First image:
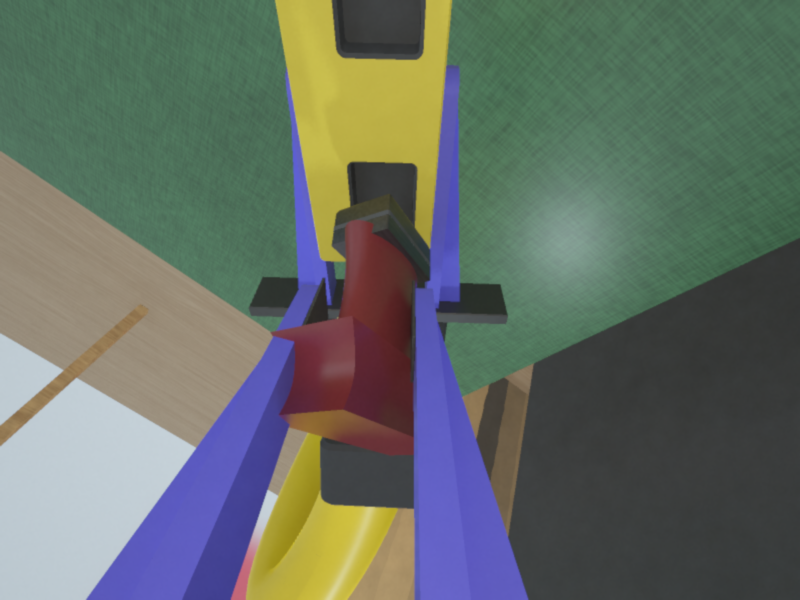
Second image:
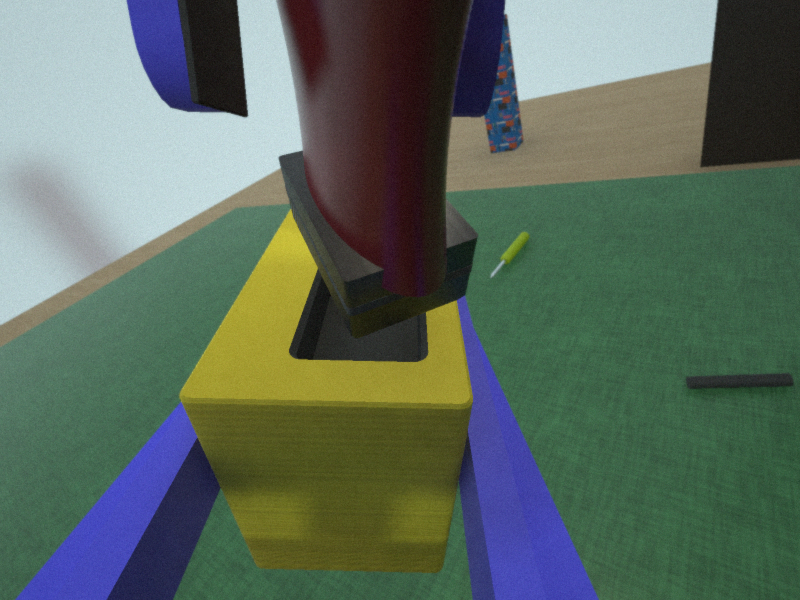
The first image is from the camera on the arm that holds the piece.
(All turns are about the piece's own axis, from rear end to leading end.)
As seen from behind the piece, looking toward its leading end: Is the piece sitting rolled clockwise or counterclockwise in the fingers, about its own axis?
counterclockwise
